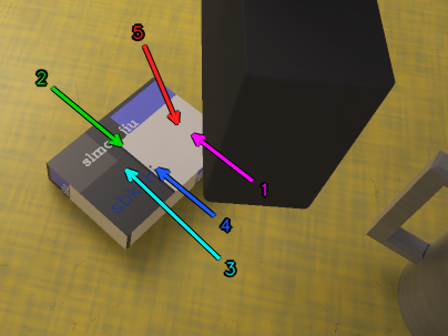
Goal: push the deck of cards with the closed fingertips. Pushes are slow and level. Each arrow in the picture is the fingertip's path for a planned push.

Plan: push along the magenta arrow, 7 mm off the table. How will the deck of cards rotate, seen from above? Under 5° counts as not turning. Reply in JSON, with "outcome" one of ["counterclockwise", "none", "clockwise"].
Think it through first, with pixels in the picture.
The push goes from (251, 180) to (193, 135).
In the picture, it goes mostly left.
The center of mass is at (140, 158).
The push's line passes above the center of mass.
Pushing left, above the center of mass, turns it counterclockwise.
Answer: {"outcome": "counterclockwise"}
